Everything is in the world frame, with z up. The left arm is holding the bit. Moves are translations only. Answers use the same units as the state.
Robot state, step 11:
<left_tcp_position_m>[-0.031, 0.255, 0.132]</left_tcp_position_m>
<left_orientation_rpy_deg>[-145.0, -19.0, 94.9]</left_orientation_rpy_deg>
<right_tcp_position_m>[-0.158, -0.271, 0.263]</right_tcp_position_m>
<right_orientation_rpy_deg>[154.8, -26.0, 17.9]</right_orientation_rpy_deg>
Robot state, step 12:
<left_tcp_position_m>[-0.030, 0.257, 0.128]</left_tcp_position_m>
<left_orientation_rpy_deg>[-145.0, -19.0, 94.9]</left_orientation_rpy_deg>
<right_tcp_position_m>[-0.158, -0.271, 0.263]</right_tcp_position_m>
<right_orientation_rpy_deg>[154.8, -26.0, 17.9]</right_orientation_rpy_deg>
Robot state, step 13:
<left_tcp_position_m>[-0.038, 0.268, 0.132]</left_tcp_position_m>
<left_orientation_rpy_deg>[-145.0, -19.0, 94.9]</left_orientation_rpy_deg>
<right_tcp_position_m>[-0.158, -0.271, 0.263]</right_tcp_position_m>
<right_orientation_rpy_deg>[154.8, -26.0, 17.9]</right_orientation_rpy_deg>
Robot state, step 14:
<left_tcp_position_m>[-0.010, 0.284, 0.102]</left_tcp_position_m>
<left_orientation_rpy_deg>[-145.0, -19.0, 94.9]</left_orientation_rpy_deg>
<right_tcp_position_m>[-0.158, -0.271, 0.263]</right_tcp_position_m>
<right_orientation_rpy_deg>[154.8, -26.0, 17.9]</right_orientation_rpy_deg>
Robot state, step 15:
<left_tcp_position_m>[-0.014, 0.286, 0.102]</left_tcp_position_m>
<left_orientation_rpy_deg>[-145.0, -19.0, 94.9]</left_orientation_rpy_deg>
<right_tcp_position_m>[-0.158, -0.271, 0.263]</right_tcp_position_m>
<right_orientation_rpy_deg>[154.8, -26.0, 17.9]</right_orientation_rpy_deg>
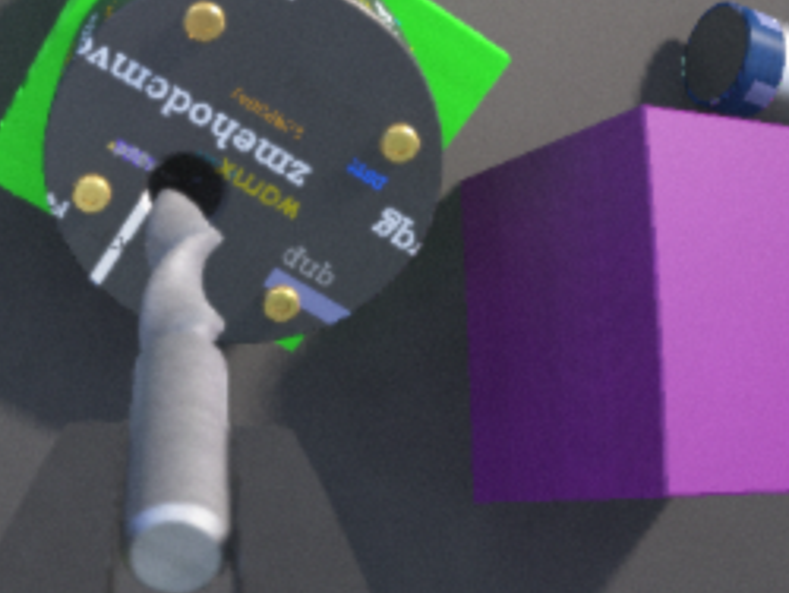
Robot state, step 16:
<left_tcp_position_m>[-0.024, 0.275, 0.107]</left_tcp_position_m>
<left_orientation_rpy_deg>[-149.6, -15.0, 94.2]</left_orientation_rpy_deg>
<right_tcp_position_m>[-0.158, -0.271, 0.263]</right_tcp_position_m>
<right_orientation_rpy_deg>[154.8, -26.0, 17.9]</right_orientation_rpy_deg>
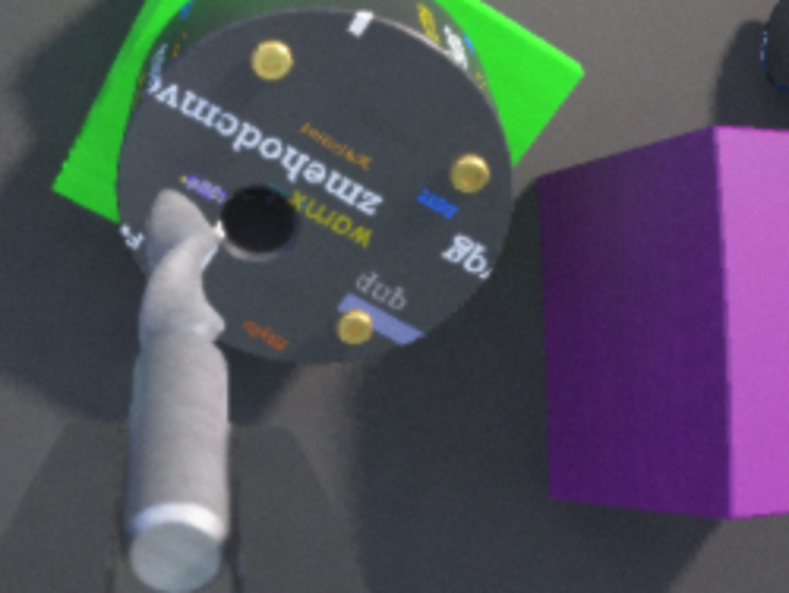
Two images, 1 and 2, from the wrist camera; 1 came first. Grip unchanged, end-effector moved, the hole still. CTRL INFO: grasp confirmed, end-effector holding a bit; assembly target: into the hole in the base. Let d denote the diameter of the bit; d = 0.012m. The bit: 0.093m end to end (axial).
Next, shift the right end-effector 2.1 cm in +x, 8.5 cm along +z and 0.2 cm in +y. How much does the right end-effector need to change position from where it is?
[0.021, 0.002, 0.085]
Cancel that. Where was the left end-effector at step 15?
[-0.014, 0.286, 0.102]
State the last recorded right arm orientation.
[154.8, -26.0, 17.9]
